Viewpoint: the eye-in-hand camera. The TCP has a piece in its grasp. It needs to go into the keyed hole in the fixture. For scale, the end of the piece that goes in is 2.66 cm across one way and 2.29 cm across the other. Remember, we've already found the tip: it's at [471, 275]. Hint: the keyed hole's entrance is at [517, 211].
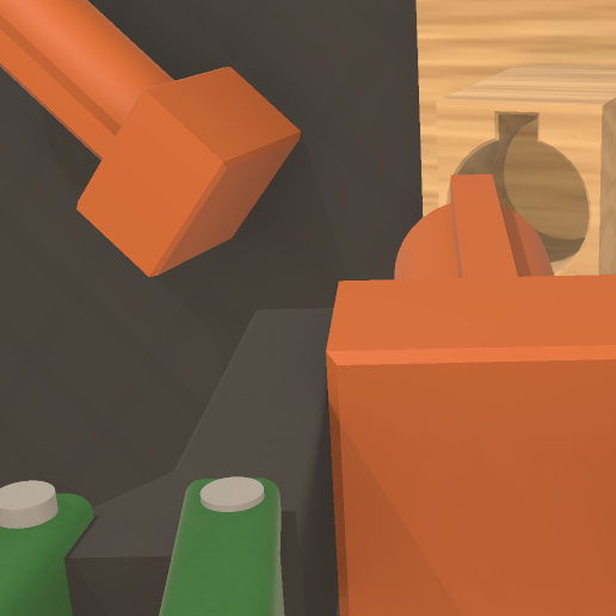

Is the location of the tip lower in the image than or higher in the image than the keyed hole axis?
Lower

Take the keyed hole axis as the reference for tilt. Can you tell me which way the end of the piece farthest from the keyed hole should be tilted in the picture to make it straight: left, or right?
Left

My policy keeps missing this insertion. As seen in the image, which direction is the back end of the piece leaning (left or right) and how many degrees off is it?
Right, 22.9 degrees

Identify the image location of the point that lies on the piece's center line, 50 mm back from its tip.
[490, 410]

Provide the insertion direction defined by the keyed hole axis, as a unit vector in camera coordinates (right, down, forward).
[0.41, -0.36, 0.84]

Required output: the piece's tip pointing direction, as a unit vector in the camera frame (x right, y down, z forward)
[0.02, -0.38, 0.92]

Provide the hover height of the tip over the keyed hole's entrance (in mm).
20.6 mm

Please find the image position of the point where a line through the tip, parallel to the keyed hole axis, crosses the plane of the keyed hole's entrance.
[516, 240]

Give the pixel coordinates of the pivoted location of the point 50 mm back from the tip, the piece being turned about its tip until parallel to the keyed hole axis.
[318, 398]

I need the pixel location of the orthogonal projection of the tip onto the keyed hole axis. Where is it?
[472, 245]
